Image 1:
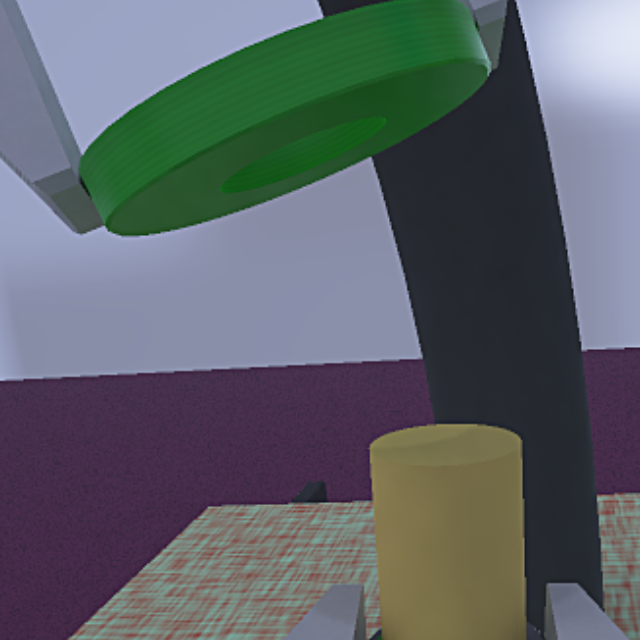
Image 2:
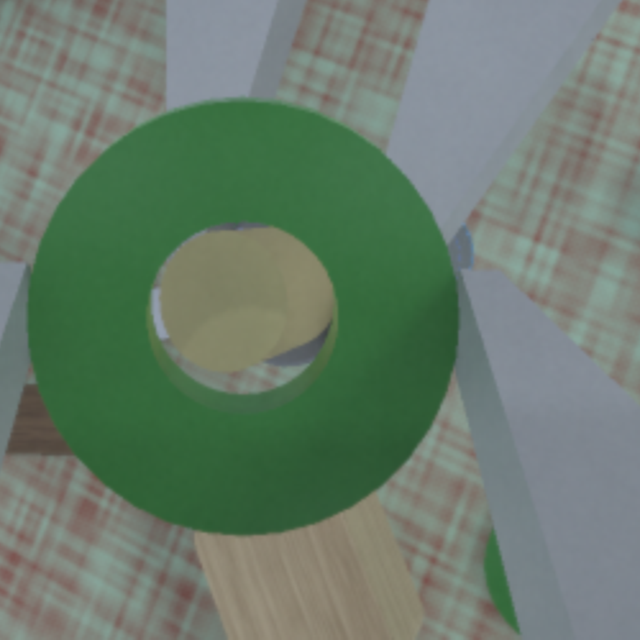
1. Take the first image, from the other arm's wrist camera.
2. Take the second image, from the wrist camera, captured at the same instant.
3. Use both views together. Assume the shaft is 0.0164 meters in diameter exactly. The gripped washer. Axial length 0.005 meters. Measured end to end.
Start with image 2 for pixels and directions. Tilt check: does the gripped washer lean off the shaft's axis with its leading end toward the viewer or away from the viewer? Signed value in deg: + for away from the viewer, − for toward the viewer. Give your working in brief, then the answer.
Leading end at (242, 302)
10 mm back along its center line: (242, 332)
If it were straight, that would be at (203, 312)
The difference has a component of 30.2 px toward the viewer
At about 11.11 px/mm, that's 30.2 / 11.11 = 2.7 mm
Its rear end leans asin(2.7 / 10) = 16° that way, so its leading end points away from the viewer
So: +16
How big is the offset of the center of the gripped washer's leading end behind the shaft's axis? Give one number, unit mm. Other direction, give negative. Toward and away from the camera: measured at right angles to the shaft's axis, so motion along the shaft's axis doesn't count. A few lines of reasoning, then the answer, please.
Image 2: leading end at (242, 302), shaft at (222, 300)
Image 1: leading end at (304, 156), shaft at (445, 443)
Let g be the gap along the axis, d the offset away from image 2's camera, and s the offset downward in image 2
s ≈ 0.7 mm
In image 2 it looks -1.8 mm out along the axis: 0.35 g + 0.94 d - 0.01 s = -1.8
In image 1 it looks 27.4 mm out along the axis: 0.96 g + 0.13 d + 0.24 s = 27.4
Solving: g = 30.1 mm, d = -13.1 mm
So: -13.1
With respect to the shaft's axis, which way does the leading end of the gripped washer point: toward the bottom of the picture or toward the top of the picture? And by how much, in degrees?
13° up
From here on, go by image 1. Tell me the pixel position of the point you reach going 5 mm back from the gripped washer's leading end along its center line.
(281, 105)
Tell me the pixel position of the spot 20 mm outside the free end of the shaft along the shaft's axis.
(436, 255)
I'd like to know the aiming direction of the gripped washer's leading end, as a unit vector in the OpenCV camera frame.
[0.39, 0.91, 0.15]
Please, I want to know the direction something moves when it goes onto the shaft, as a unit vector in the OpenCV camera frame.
[0.04, 0.97, 0.24]
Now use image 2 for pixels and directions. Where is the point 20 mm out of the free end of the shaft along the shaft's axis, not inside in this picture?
(155, 317)
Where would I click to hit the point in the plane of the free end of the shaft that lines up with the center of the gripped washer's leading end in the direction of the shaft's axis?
(327, 280)
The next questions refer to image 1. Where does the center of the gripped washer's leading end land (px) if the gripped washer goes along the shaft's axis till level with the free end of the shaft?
(328, 464)
